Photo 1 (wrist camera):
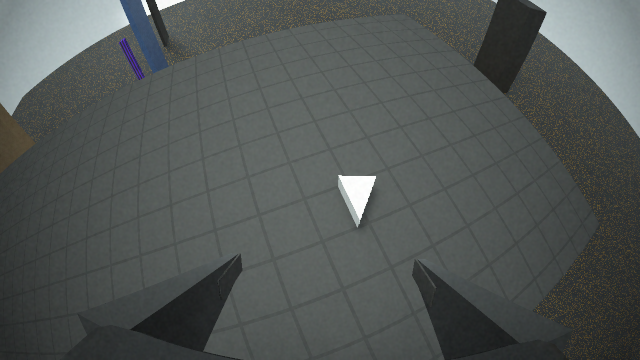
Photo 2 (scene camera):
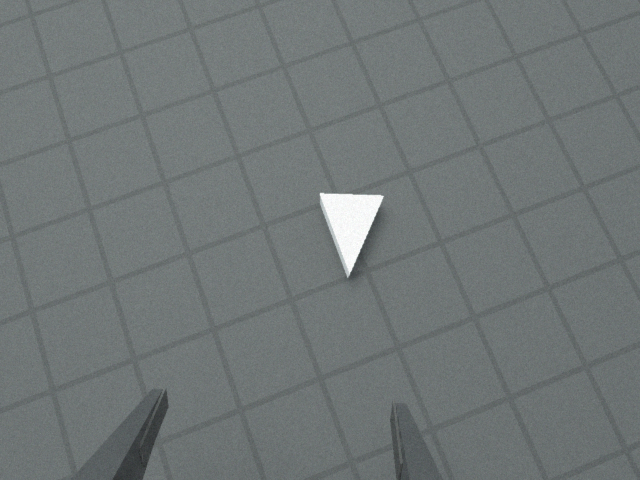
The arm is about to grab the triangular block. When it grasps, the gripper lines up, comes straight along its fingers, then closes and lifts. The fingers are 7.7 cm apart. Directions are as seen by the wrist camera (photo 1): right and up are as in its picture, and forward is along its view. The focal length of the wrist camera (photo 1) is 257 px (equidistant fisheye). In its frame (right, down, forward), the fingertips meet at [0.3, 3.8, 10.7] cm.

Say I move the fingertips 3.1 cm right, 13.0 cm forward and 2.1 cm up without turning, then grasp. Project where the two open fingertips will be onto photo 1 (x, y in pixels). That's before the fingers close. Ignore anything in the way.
[315, 197] and [397, 199]

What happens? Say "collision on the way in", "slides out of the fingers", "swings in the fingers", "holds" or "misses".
holds
